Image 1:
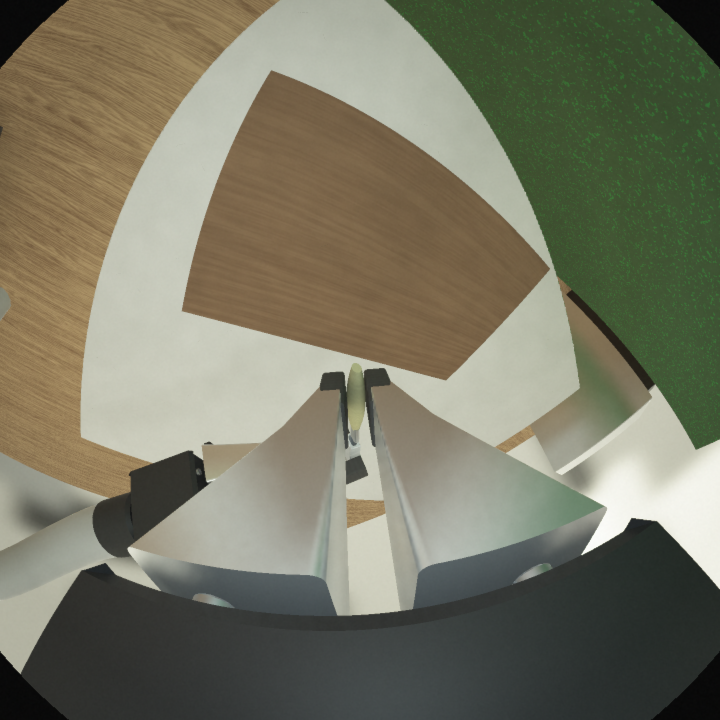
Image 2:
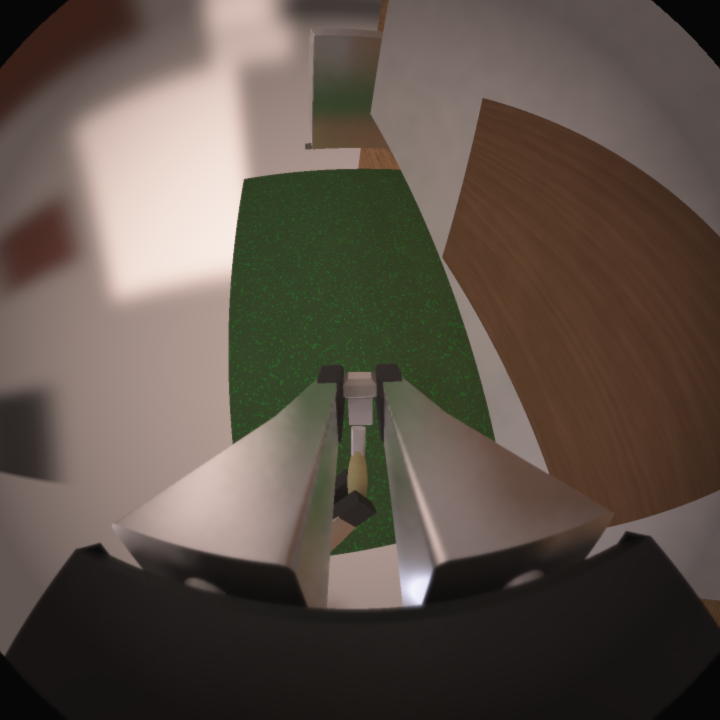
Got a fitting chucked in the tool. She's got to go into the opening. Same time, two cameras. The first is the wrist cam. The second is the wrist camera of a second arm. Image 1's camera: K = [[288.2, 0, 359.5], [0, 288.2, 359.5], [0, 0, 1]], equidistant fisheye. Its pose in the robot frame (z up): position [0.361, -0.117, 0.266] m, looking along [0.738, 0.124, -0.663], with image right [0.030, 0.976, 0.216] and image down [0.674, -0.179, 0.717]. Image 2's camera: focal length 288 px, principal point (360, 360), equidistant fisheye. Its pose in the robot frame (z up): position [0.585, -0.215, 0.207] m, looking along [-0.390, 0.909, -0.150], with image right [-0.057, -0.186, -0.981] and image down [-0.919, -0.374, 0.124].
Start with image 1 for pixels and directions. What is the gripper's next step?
Swing the fitting's rear end 3° farther from the camera, pivoting on its tip. Twist it 5° clockwise, as seen from its rear end. Move the fitting 1.1 mm left and 0.7 mm farther from the camera. Then guide it straight in.

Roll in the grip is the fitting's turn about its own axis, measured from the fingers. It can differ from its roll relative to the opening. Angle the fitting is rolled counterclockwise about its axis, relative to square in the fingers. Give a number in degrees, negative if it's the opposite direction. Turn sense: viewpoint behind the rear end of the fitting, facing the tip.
23

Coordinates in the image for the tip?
(354, 437)

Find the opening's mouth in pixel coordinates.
(352, 440)

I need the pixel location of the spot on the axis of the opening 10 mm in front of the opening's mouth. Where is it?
(353, 432)

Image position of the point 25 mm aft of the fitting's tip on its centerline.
(355, 417)

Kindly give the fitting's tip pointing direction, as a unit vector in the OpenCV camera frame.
[-0.03, 0.63, 0.78]

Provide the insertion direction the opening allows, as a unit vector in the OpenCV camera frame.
[-0.06, 0.67, 0.74]

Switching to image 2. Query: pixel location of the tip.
(358, 427)

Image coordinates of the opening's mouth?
(360, 421)

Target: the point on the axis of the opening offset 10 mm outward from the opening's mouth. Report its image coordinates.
(361, 437)

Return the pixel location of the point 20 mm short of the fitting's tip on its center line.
(357, 458)

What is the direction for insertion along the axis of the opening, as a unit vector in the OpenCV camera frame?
[-0.02, -0.88, -0.47]

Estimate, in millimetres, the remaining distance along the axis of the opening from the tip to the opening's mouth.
4.6 mm

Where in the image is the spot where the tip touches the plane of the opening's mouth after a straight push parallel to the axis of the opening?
(358, 420)

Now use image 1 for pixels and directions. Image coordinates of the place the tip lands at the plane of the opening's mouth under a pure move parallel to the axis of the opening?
(354, 441)
